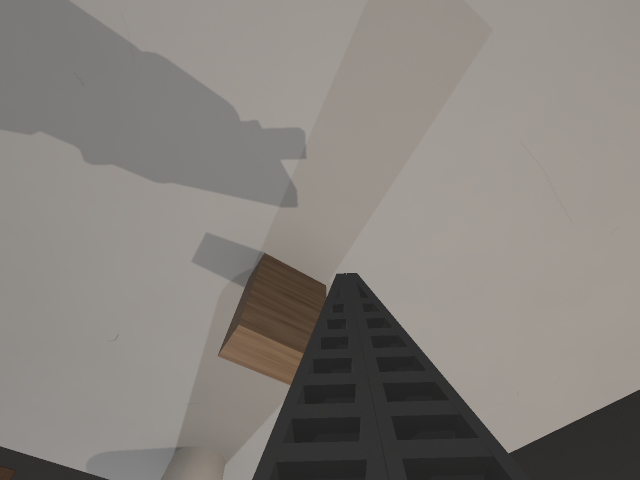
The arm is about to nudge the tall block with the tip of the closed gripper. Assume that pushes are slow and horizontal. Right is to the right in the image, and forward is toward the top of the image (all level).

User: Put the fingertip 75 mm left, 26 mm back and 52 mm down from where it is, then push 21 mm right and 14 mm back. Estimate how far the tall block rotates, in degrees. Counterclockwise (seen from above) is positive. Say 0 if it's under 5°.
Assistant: 18
